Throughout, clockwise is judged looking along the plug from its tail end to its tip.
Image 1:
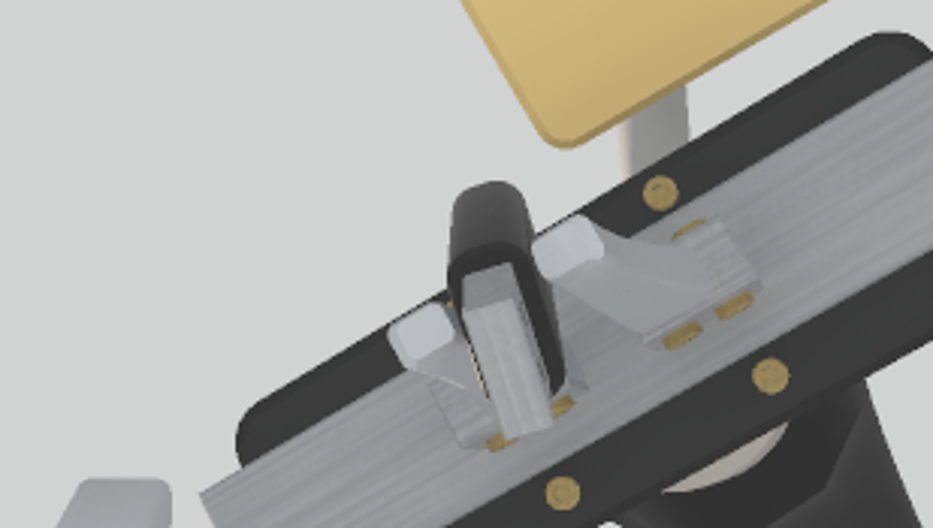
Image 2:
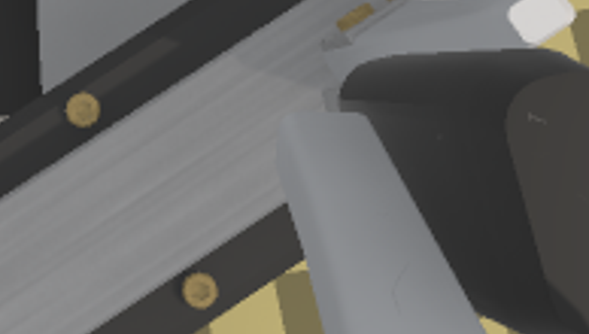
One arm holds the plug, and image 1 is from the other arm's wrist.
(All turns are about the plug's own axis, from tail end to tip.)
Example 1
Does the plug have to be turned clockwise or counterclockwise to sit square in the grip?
Clockwise
